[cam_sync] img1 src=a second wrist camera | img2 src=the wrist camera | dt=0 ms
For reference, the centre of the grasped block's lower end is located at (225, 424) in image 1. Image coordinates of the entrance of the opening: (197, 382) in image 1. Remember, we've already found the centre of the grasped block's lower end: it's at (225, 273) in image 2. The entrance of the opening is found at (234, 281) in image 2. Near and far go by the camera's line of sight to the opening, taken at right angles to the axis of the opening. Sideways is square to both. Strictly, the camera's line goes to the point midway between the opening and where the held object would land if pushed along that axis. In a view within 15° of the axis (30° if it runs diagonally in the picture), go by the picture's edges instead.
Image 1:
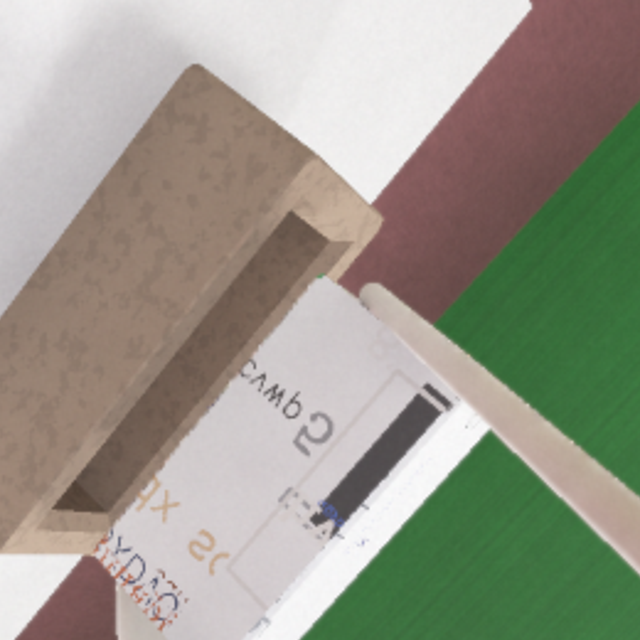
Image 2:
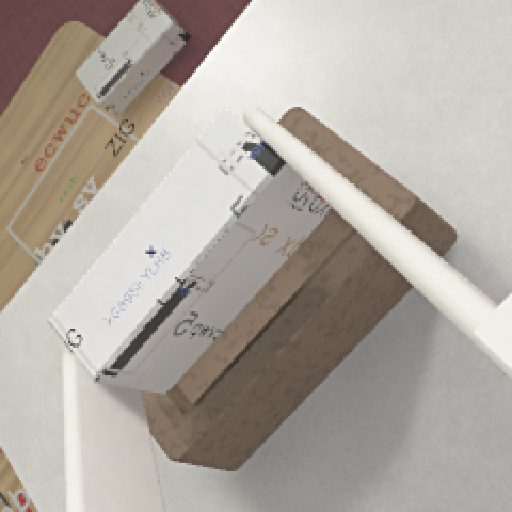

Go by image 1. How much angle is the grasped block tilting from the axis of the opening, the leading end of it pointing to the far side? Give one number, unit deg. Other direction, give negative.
6

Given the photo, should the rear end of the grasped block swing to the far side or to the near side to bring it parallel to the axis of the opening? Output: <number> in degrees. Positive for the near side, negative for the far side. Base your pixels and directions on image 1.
-6

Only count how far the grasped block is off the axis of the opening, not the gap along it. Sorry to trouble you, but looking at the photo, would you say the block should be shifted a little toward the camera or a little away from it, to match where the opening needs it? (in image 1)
away
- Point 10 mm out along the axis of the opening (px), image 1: (250, 431)
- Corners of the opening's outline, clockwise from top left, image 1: (295, 213), (341, 249), (116, 523), (51, 519)
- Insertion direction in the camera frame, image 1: [-0.64, -0.65, 0.40]
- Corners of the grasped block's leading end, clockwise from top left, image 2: (283, 155), (337, 200), (168, 388), (125, 338)
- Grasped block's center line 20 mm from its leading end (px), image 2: (169, 250)
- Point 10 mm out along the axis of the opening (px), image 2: (206, 267)
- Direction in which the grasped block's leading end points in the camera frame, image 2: [0.60, 0.21, 0.77]
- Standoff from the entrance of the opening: 7.6 mm
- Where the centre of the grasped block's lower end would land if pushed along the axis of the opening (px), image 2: (246, 283)
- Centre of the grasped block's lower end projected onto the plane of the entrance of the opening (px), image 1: (185, 387)
